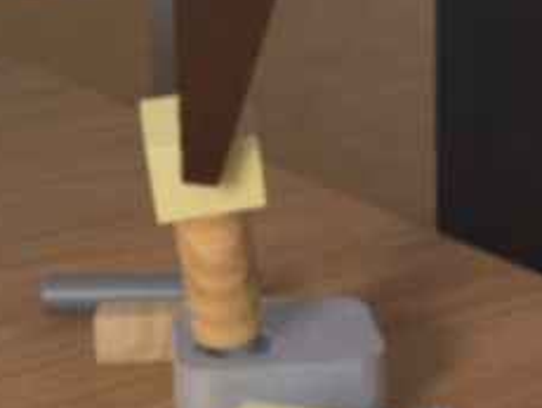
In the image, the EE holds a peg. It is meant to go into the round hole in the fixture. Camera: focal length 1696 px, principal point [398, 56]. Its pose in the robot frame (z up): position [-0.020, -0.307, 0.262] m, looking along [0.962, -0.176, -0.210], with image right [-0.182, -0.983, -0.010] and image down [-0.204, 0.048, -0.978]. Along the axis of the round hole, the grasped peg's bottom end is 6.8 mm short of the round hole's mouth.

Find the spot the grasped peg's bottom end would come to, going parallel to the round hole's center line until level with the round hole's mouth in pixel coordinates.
[229, 343]

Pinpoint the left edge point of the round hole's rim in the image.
[194, 344]

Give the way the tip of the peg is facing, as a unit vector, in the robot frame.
[0.25, -0.11, -0.96]

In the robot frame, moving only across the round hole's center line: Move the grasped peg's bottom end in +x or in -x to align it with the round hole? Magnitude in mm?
Can't tell exactly from this view: probably between 4 mm -x and 6 mm +x. I'd look again from closer, or from another side.

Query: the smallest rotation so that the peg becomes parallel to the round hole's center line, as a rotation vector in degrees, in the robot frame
[7, 14, 0]

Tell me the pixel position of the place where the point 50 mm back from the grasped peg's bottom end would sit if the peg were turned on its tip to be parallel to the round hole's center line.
[224, 193]

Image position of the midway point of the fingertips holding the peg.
[201, 165]

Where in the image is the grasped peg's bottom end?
[228, 325]

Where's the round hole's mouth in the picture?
[235, 342]

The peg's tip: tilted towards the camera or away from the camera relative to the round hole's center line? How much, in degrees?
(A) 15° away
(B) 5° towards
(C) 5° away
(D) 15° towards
A

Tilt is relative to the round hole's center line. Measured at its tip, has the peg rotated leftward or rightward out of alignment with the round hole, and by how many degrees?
Rightward, 6°

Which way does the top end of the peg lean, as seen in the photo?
Left

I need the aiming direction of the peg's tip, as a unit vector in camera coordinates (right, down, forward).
[0.08, 0.88, 0.46]

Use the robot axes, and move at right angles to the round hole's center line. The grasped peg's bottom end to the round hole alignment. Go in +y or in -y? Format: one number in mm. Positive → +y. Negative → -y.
-2
